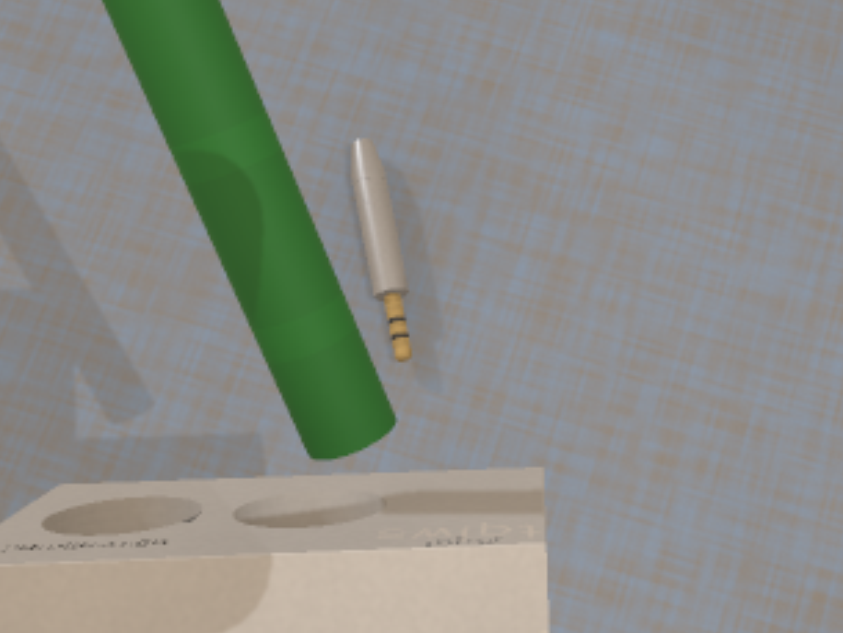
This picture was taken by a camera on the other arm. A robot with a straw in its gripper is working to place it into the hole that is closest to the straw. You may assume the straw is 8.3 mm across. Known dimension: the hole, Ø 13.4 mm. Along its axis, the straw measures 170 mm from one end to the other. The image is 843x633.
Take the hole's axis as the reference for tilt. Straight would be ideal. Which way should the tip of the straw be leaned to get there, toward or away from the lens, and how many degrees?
Toward the lens, 10°
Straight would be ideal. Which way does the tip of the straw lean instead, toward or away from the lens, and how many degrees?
Away from the lens, 10°
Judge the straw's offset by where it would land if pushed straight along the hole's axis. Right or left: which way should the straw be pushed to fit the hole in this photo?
It should be pushed to the left.
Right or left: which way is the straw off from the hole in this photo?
It's off to the right.
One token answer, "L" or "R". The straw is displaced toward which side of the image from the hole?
R
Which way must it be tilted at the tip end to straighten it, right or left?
left
